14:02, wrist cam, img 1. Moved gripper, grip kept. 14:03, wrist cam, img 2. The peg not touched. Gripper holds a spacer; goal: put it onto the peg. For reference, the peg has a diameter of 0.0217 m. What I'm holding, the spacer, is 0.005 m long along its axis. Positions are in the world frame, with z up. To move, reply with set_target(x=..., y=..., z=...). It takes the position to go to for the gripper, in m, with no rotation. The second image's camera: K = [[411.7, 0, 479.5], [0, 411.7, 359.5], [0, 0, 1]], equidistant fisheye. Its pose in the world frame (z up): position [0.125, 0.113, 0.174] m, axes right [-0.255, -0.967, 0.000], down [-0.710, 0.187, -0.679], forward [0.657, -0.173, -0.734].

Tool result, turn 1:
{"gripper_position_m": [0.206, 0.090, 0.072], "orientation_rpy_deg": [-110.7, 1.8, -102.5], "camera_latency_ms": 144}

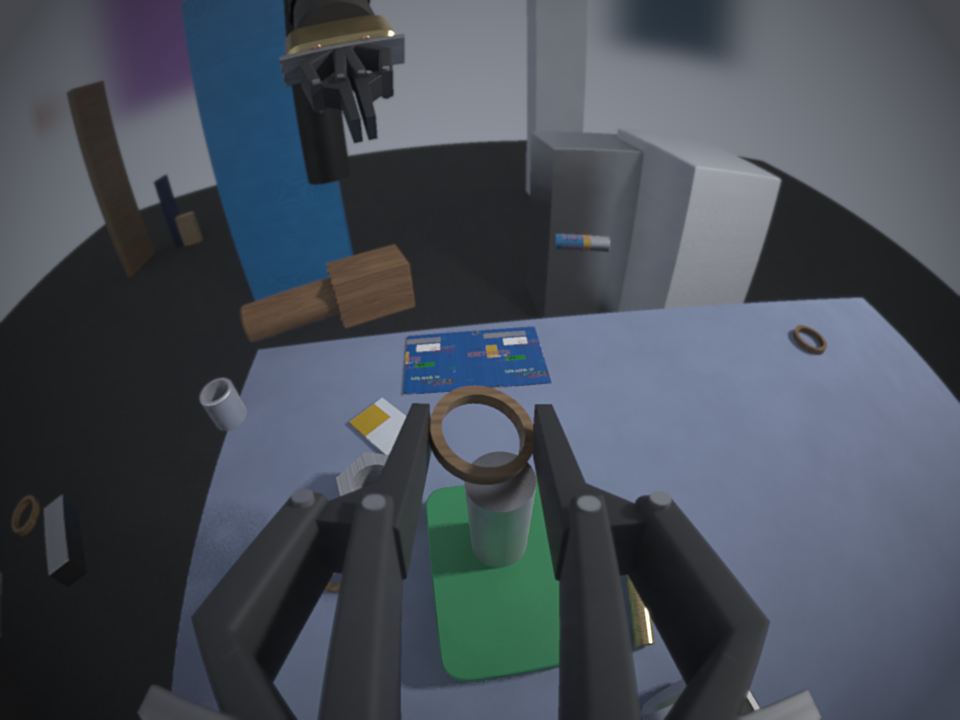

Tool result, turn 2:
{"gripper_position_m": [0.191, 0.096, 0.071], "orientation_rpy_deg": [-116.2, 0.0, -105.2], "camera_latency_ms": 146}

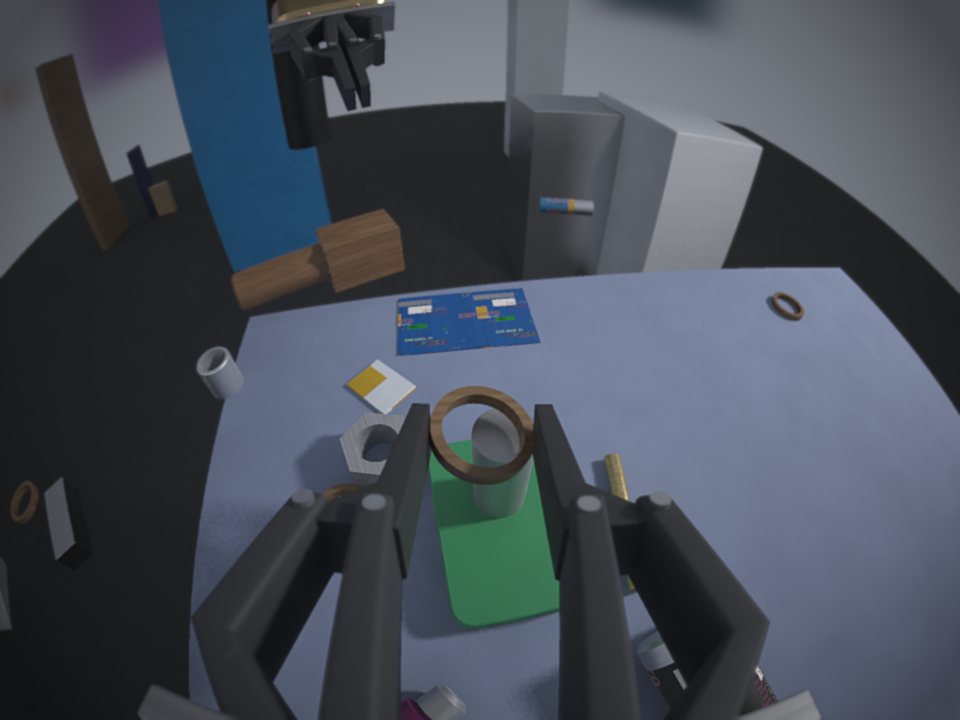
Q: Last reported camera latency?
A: 146 ms
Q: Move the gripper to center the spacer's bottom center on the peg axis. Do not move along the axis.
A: set_target(x=0.194, y=0.087, z=0.071)
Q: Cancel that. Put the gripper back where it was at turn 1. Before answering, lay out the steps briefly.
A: Now at [0.191, 0.096, 0.071]
Move by [0.015, -0.006, 0.001]
x: 0.191 + 0.015 = 0.206
y: 0.096 - 0.006 = 0.090
z: 0.071 + 0.001 = 0.072
Answer: set_target(x=0.206, y=0.090, z=0.072)
